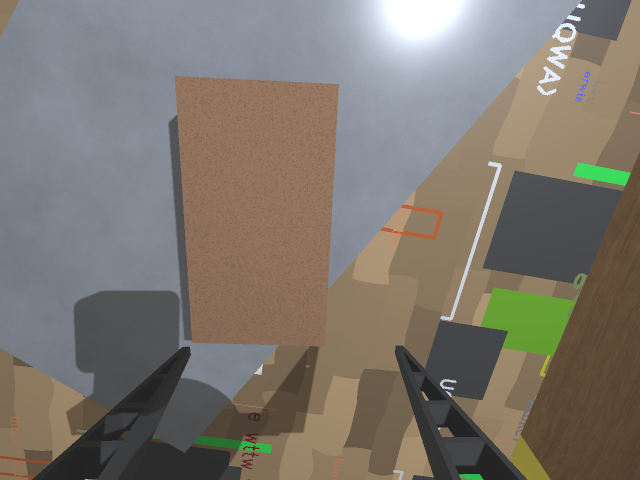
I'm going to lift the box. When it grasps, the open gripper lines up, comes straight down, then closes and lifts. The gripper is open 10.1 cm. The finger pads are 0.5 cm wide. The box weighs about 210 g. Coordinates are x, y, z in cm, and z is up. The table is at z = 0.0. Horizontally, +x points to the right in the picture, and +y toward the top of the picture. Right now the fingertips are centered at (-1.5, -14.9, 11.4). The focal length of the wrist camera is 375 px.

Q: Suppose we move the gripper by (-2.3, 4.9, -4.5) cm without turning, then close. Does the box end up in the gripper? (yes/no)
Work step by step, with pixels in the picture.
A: Open fingertips: (165, 229) and (343, 229)
Their height above the table: 6.9 cm
Way in: clear.
Between the pads: nothing. They close 0.9 cm short of it.
Answer: no

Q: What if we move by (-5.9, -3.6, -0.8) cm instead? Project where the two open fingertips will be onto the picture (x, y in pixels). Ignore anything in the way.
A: (91, 401) and (279, 399)

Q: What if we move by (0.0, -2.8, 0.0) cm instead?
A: (196, 398) and (392, 396)

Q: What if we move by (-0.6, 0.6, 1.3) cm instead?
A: (166, 356) and (388, 355)

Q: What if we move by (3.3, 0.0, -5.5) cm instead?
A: (270, 299) and (429, 299)
